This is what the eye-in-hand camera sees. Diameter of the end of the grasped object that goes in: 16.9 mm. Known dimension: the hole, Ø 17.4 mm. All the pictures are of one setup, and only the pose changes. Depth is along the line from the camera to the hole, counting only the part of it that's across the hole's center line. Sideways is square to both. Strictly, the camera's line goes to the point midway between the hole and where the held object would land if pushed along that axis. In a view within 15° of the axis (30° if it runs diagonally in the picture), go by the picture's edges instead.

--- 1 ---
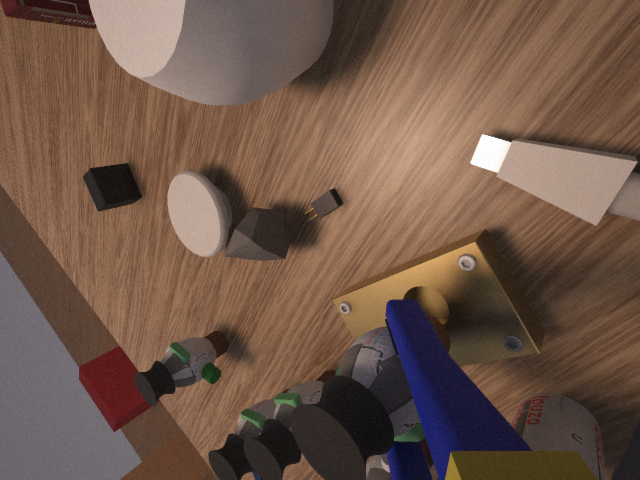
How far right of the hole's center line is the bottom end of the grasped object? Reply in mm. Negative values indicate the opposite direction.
6.4
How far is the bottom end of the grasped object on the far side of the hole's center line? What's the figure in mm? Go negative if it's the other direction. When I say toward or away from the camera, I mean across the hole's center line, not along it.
2.6
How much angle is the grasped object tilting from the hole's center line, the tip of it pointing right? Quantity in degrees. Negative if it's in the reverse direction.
3
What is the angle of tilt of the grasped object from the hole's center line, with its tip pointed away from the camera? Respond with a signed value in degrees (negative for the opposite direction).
-2
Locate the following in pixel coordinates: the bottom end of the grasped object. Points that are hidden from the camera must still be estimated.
x=428, y=334
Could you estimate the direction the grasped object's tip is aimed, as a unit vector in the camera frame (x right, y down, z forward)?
[0.65, -0.29, 0.70]

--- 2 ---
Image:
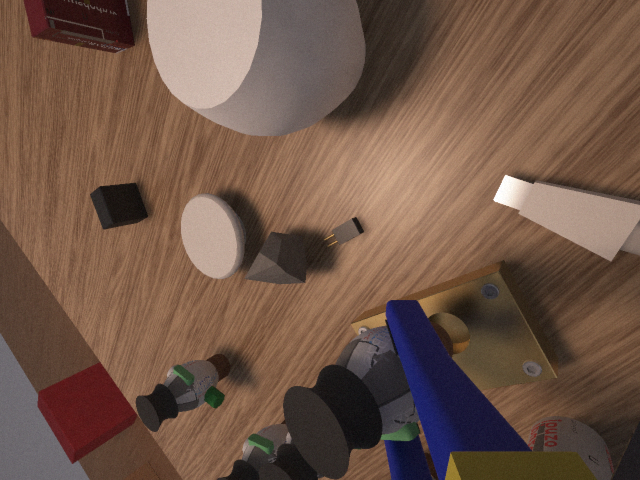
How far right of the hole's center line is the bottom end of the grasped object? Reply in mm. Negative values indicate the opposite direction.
-0.8
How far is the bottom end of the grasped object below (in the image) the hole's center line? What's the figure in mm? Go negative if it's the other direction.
-4.8
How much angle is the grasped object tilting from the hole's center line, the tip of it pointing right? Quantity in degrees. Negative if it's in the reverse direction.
12
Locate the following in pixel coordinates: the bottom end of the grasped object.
x=432, y=341
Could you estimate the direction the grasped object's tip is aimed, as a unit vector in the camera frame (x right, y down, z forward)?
[0.72, -0.20, 0.67]
